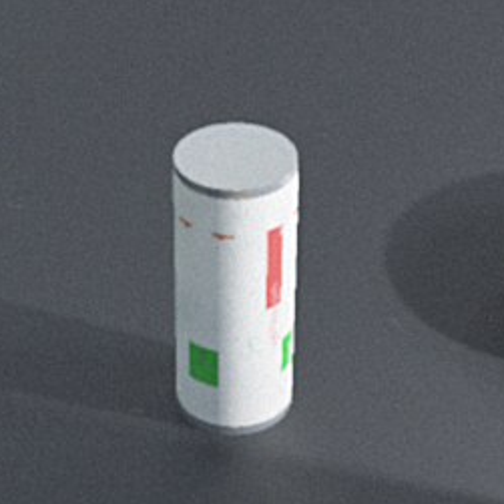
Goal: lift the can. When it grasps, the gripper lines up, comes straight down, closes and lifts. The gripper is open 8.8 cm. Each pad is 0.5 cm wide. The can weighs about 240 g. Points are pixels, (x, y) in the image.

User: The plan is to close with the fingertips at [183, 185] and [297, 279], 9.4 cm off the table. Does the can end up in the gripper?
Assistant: Yes
